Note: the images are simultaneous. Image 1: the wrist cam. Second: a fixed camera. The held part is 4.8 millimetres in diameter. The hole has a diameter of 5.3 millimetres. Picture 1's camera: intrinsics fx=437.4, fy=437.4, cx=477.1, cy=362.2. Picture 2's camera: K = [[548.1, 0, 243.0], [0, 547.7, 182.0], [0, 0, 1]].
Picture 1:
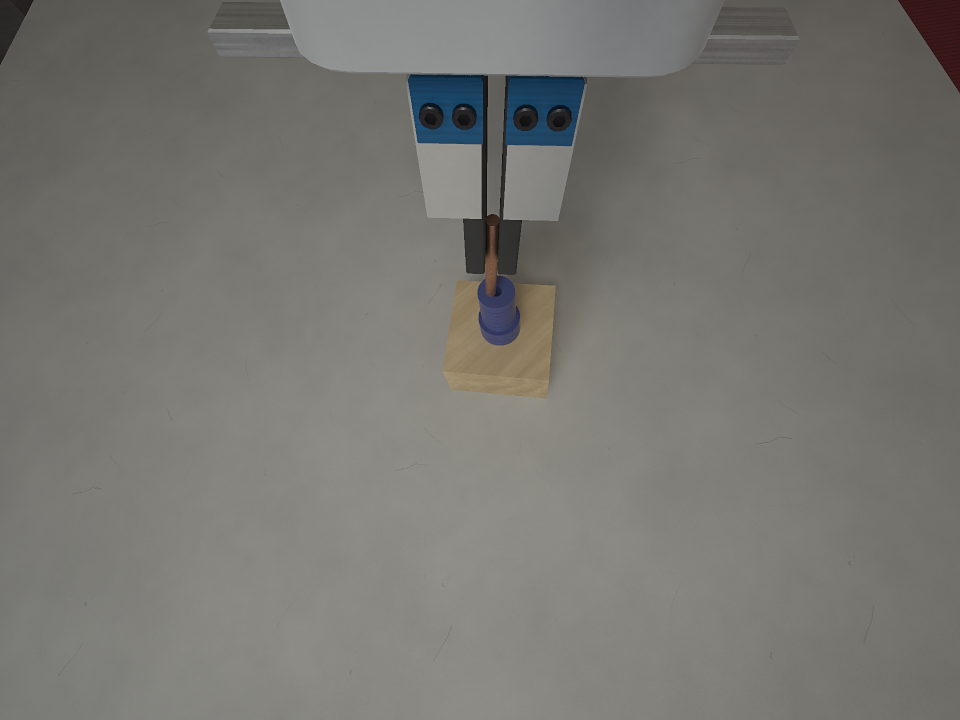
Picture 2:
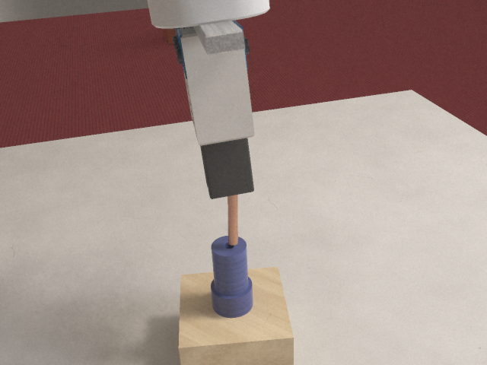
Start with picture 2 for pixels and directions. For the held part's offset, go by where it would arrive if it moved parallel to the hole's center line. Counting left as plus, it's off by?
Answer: -2 mm
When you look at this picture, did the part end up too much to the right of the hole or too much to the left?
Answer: right
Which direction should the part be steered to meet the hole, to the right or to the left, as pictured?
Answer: It should be steered to the left.
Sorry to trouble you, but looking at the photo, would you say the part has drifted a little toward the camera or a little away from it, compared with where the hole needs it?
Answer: toward
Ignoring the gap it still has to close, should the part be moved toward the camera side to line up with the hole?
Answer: No
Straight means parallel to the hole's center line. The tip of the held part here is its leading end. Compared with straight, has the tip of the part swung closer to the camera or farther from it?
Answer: closer
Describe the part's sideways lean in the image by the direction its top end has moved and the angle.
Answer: Right, 3°
